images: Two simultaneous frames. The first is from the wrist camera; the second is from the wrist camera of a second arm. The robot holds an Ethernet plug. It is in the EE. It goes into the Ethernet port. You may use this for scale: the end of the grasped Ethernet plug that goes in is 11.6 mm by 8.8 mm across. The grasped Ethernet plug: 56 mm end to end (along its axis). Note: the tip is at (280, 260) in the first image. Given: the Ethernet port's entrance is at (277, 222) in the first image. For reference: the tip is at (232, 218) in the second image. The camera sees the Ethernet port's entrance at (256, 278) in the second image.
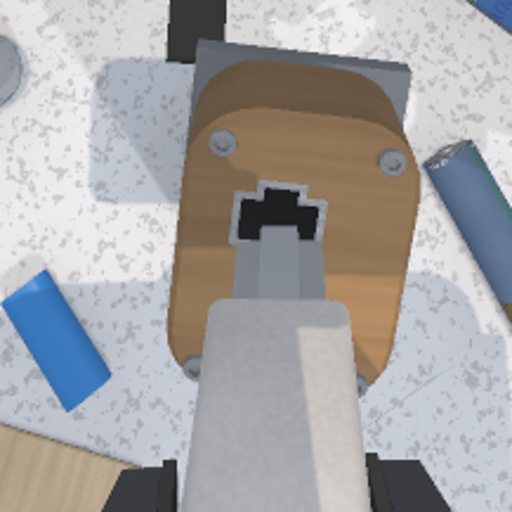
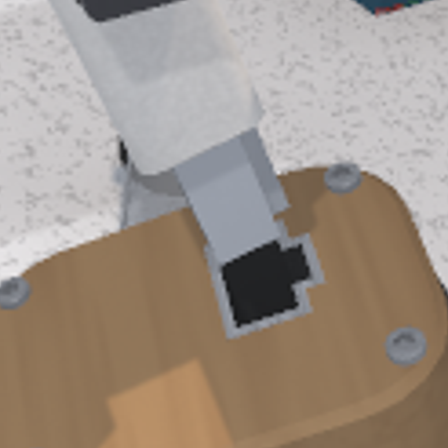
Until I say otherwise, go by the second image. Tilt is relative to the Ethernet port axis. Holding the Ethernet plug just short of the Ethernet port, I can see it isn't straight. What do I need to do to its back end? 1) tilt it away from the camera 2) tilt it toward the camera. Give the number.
2
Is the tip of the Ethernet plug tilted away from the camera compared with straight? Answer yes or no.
no
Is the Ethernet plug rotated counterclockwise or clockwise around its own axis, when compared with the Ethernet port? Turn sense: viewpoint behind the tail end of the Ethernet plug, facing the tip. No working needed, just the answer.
counterclockwise
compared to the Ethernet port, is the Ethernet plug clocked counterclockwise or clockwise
counterclockwise
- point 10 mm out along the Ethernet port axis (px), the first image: (279, 264)
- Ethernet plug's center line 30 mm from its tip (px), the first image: (277, 454)
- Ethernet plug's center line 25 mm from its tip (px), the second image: (142, 25)
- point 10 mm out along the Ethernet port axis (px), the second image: (229, 212)
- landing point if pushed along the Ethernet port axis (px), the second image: (257, 278)
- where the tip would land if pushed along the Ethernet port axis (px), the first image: (278, 222)
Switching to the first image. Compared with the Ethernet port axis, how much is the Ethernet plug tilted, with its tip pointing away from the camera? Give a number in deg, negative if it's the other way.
-1
